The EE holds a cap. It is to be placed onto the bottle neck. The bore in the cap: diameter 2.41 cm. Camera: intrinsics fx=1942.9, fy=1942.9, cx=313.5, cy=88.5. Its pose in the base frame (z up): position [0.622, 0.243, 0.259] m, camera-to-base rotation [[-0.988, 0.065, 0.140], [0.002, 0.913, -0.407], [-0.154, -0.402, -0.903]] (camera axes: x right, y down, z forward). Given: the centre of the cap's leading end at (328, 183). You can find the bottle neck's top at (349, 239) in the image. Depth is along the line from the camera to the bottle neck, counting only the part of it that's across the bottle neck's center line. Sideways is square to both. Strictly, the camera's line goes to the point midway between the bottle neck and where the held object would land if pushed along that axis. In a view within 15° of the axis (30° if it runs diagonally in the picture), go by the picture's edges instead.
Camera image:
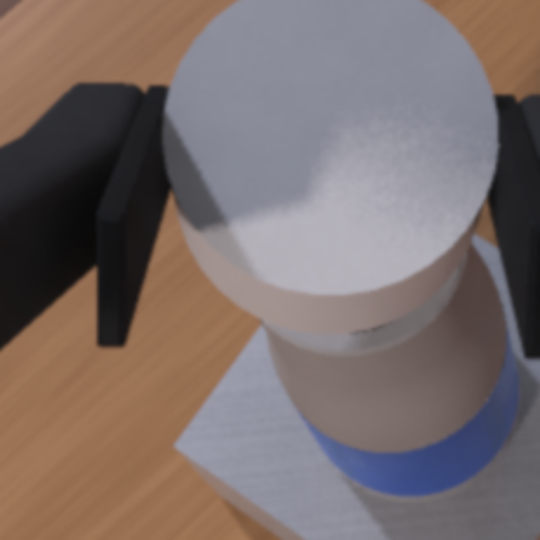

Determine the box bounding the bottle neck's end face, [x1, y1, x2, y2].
[237, 135, 462, 349]
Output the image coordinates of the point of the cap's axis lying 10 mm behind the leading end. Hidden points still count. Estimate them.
(329, 151)
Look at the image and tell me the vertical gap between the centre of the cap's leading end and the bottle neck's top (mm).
13.9
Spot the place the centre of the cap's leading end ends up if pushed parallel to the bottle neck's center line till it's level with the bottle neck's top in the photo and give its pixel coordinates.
(350, 236)
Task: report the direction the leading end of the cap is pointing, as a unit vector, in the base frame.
[0.16, -0.09, -0.98]
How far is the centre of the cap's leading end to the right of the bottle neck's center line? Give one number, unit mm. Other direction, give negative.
0.2
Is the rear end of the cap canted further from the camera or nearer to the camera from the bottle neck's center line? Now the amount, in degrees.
8° nearer
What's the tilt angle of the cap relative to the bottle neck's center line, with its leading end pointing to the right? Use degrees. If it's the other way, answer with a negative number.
-6
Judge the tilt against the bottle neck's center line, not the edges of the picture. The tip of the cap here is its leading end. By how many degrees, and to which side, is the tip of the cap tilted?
6° to the left
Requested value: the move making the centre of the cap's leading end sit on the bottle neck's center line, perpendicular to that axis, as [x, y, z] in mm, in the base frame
[0.1, 0.4, 0.0]
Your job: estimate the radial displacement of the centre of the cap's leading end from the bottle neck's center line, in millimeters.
0.4
